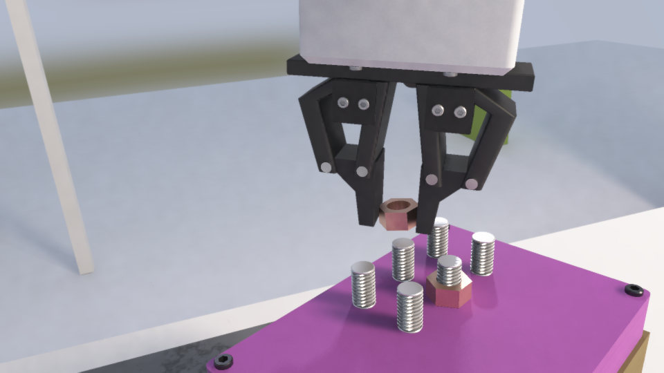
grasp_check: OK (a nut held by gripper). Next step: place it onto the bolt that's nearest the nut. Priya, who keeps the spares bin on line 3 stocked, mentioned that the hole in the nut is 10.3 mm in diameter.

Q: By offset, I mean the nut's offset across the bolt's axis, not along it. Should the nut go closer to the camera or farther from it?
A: Closer

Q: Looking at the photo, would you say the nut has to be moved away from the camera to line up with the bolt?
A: No

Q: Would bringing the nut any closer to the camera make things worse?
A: No

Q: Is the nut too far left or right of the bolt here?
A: left

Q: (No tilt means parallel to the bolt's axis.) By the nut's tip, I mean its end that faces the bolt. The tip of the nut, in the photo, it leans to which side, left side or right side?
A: right

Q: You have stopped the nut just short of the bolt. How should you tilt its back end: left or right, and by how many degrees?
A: Right, 4°

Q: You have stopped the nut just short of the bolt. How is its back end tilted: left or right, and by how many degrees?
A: Left, 4°
